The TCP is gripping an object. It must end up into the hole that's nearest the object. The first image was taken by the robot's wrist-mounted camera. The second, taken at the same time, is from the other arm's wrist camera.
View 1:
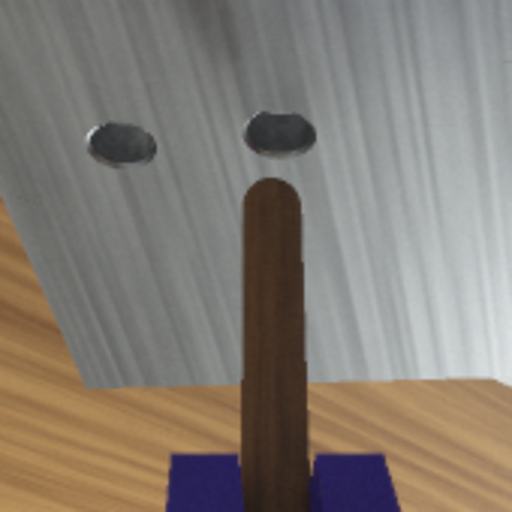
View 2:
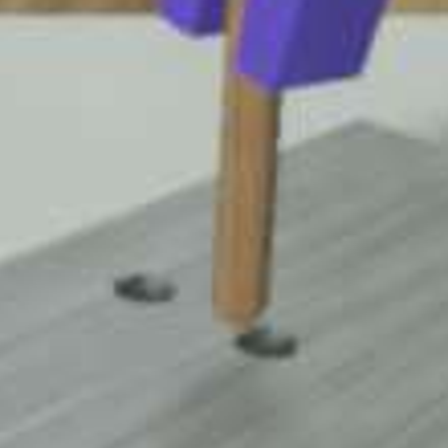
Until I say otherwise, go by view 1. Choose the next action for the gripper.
Tilt the object's back end 6.5° closer to the camera, pivoting on its leading end. Move the object 0.6 mm right and 3.7 mm closer to the camera. Then slide it straight in.
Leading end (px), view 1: (271, 182)
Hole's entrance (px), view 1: (279, 134)
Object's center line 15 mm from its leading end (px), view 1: (273, 325)
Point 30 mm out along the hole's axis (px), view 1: (273, 418)
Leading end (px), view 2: (238, 321)
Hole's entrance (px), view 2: (266, 341)
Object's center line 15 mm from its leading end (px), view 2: (246, 189)
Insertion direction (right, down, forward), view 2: [-0.11, 0.95, 0.30]
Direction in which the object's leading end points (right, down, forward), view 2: [-0.05, 0.92, 0.39]
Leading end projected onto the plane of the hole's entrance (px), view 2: (235, 348)
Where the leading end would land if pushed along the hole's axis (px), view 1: (272, 159)
